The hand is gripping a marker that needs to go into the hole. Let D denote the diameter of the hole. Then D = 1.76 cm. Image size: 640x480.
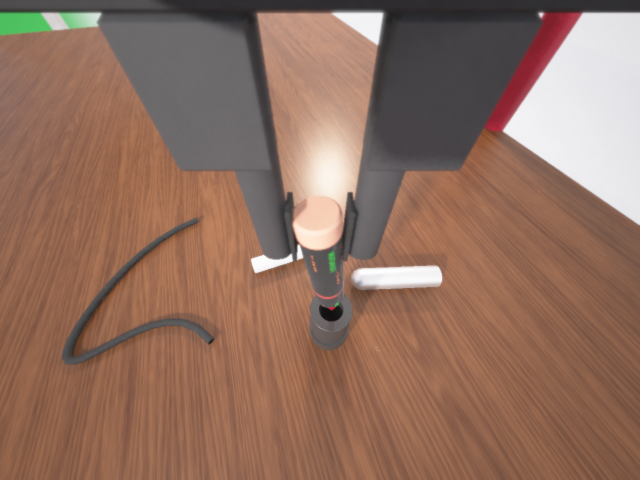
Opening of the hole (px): (331, 309)
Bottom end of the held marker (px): (332, 309)
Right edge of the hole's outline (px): (343, 311)
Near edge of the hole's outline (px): (329, 321)
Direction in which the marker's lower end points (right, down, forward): [0.09, 0.55, 0.83]
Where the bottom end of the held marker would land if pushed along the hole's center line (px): (331, 310)
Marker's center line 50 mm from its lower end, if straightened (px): (336, 279)
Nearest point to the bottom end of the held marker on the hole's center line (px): (331, 307)
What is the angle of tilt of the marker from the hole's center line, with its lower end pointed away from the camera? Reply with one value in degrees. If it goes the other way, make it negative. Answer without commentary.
+1
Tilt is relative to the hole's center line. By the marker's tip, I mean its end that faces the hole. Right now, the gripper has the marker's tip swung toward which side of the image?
Right
